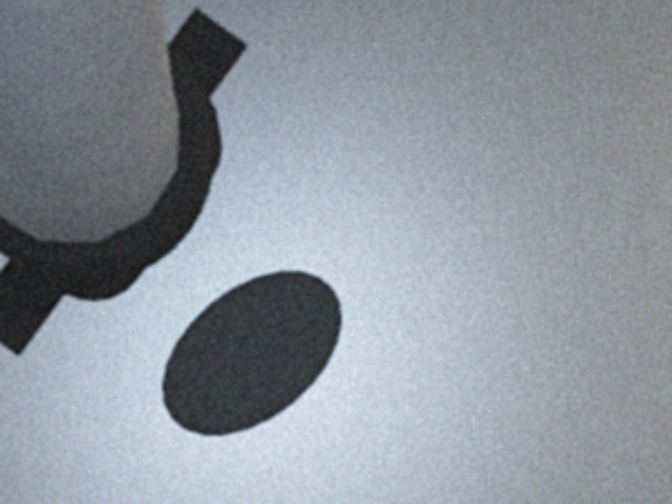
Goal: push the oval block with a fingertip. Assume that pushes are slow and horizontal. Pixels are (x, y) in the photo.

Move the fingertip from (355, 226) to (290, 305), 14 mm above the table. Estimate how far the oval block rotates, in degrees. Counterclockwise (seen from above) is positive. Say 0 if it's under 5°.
0

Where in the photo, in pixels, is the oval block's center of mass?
(252, 353)

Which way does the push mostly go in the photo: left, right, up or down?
down
